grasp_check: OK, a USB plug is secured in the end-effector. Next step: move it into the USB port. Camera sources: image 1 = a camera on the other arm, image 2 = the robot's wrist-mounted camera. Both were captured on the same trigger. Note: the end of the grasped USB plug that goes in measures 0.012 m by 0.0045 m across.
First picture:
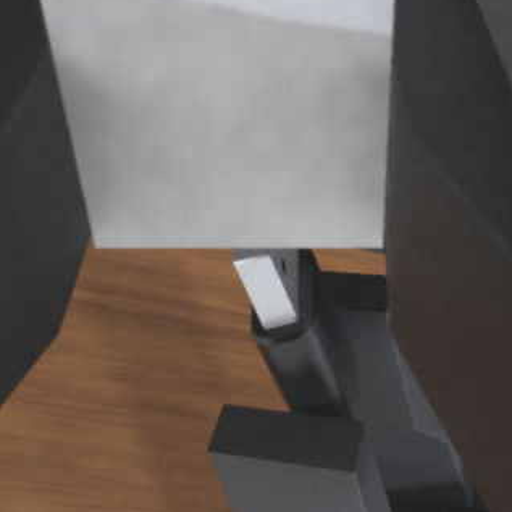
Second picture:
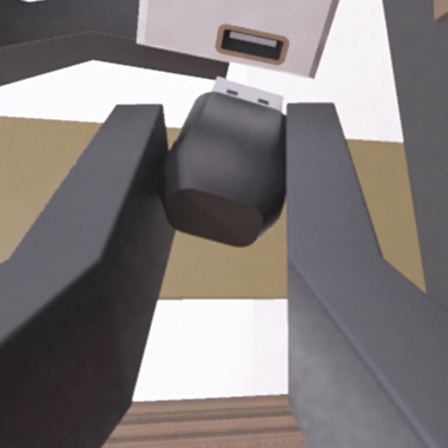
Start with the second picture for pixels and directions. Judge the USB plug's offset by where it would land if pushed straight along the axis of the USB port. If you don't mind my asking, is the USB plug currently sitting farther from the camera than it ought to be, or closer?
closer
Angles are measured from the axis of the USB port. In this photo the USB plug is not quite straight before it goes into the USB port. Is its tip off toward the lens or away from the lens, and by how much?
Away from the lens, 16.6°
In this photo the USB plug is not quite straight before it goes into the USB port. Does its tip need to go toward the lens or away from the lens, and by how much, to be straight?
Toward the lens, 16.6°
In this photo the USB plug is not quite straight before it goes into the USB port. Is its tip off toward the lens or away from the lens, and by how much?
Away from the lens, 16.6°
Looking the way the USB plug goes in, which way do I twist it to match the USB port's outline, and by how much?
Counterclockwise, 3.3°
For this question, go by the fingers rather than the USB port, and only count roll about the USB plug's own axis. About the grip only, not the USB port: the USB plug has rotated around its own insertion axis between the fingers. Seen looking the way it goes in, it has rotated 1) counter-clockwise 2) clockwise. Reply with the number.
2
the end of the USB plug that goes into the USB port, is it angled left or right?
right
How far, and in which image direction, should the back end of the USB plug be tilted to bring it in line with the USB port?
2.9° to the right
